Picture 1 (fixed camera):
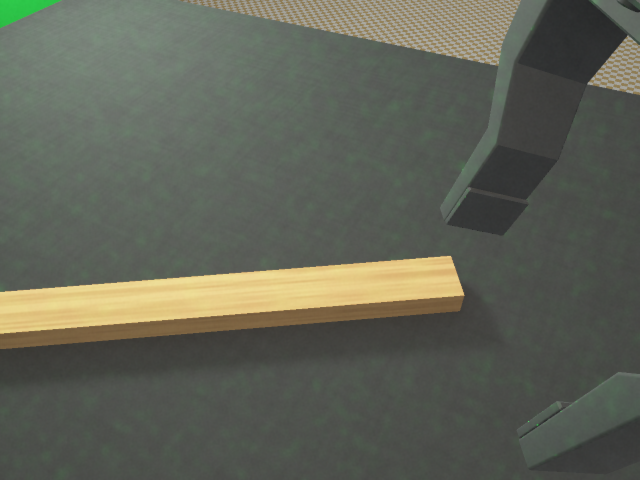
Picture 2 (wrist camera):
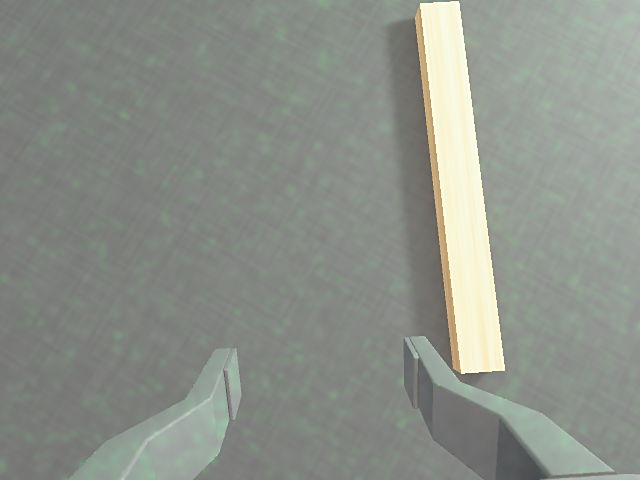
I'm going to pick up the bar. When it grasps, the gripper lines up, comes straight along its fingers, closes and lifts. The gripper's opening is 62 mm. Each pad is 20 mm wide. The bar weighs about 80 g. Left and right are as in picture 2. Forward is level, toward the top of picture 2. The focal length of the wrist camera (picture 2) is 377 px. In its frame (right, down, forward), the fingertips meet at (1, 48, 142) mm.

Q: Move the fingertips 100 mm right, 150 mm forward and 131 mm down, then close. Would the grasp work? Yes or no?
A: Yes
